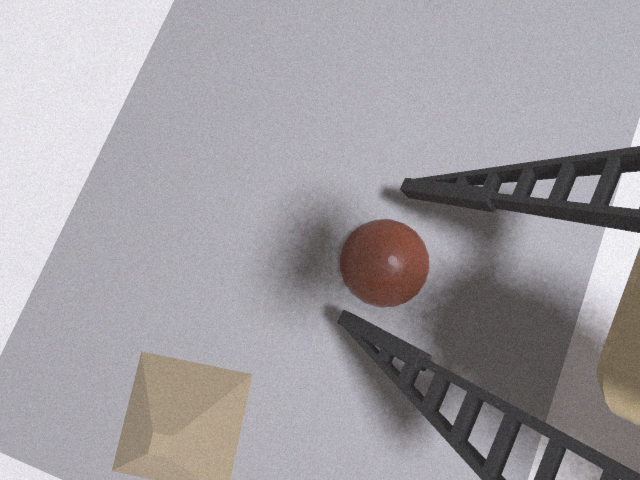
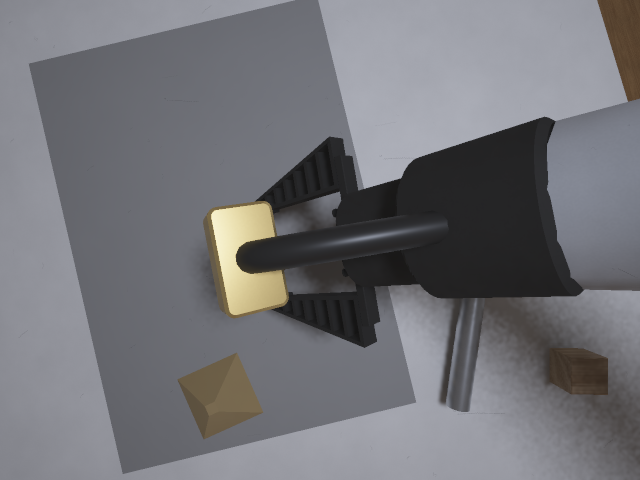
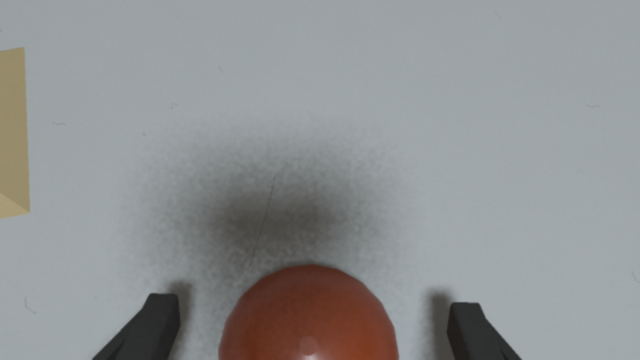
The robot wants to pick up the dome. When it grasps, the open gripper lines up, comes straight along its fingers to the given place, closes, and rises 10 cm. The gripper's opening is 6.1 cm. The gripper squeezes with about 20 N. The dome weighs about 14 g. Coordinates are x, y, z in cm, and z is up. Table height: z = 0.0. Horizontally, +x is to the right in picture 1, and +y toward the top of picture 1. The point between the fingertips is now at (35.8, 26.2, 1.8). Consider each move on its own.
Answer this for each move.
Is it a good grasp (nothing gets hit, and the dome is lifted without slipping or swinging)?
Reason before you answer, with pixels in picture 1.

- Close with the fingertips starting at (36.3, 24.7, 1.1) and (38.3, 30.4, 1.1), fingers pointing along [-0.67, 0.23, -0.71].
Open fingertips: (385, 284) and (422, 167)
Their height above the table: 1.1 cm
Way in: a finger hits the dome at (405, 292).
Answer: No.

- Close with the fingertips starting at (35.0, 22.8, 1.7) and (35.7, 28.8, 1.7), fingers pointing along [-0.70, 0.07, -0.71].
Open fingertips: (361, 327) and (372, 197)
Their height above the table: 1.7 cm
Way in: clear.
The fingers overlap it by 1.1 cm from their tips.
They meet a corner or a slope.
That's too steep for friction to hold.
Answer: No.
